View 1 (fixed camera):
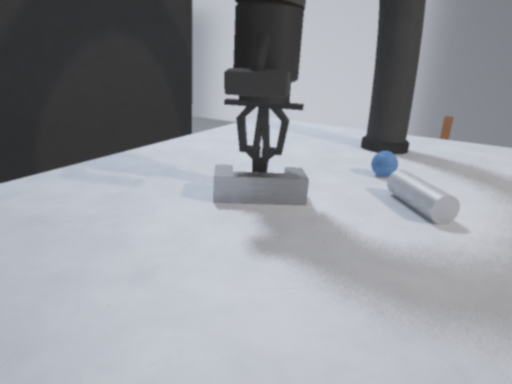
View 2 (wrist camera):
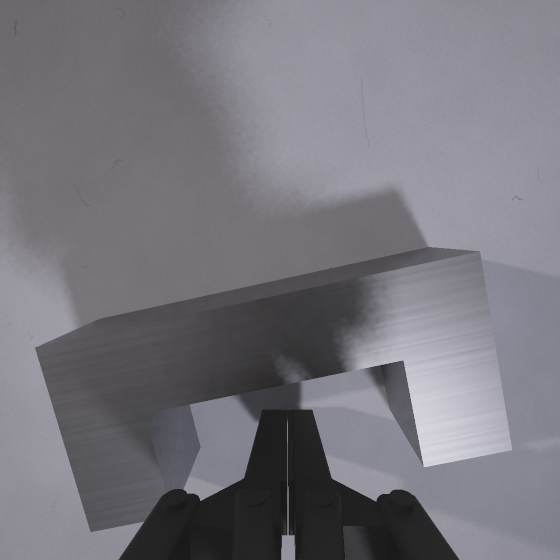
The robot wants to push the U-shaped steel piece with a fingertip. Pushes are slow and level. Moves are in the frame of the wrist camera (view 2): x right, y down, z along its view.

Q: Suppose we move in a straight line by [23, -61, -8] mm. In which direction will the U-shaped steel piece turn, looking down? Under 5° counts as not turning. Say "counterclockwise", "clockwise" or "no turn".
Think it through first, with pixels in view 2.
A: The push goes from [287, 430] to [368, 227].
In view 2, it goes mostly up.
The center of mass is at [272, 357]. Projected to the push's height, it's at [273, 349].
The push's line passes right of the center of mass.
Pushing up, right of the center of mass, turns it counterclockwise.
Answer: counterclockwise
